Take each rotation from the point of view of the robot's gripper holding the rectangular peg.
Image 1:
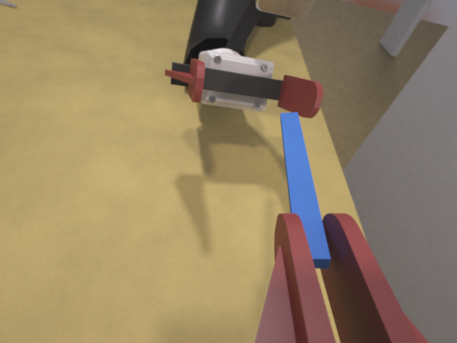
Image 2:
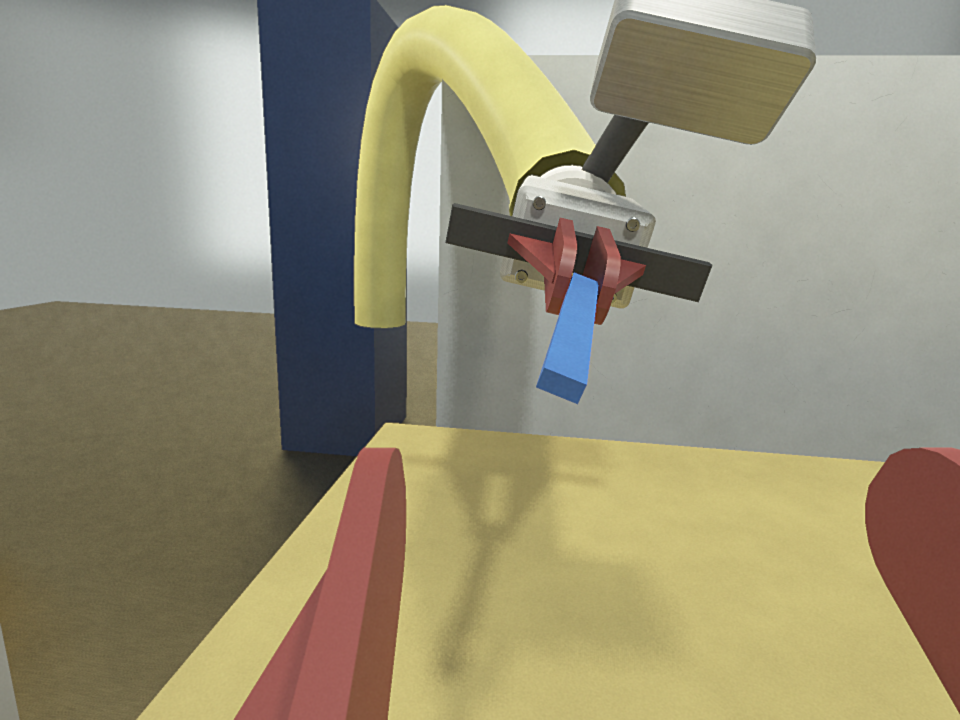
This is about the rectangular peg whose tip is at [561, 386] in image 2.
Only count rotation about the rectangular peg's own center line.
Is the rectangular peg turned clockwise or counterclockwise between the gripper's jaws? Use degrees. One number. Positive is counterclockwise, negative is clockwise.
7
